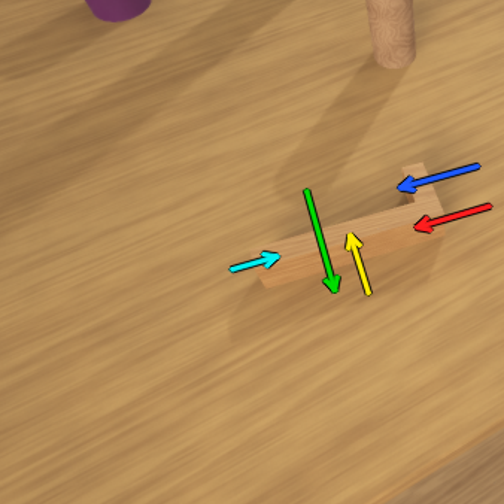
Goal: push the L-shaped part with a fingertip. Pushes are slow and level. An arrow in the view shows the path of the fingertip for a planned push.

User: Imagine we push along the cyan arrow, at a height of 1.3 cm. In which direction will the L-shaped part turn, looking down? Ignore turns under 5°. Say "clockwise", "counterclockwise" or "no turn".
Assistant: no turn

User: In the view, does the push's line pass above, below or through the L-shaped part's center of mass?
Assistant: Through it

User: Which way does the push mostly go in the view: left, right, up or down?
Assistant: right

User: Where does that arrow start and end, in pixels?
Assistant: From (232, 269) to (276, 256)
